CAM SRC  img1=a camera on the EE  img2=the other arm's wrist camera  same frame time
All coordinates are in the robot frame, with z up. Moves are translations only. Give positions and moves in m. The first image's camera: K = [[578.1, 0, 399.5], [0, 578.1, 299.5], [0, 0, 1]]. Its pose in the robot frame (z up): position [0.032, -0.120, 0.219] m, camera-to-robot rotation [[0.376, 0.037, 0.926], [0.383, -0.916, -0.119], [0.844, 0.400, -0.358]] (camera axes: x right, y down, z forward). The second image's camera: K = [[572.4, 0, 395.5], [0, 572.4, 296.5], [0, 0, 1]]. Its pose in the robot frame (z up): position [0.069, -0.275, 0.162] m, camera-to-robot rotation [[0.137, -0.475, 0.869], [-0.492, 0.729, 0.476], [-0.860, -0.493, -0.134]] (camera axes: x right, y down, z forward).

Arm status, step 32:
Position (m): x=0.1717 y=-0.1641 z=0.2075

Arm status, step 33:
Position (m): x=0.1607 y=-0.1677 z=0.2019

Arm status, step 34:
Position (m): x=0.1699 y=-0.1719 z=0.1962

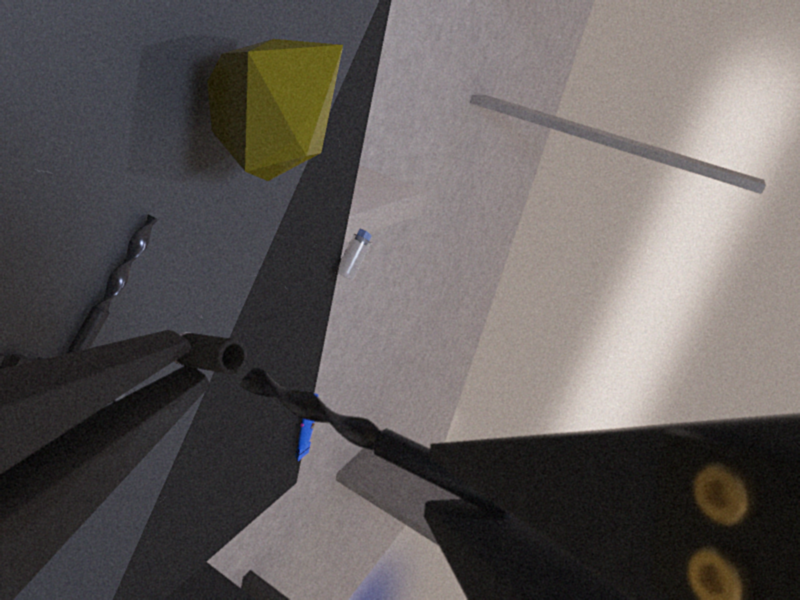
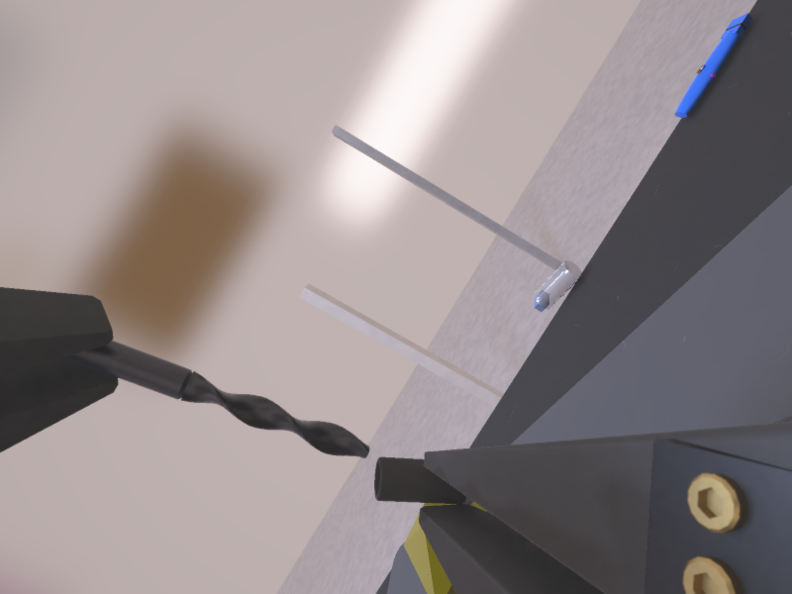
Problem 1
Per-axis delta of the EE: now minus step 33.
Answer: x=0.0092 y=-0.0042 z=-0.0057
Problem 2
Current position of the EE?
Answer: x=0.1699 y=-0.1719 z=0.1962
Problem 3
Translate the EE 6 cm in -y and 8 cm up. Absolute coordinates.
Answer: x=0.1699 y=-0.2319 z=0.2762
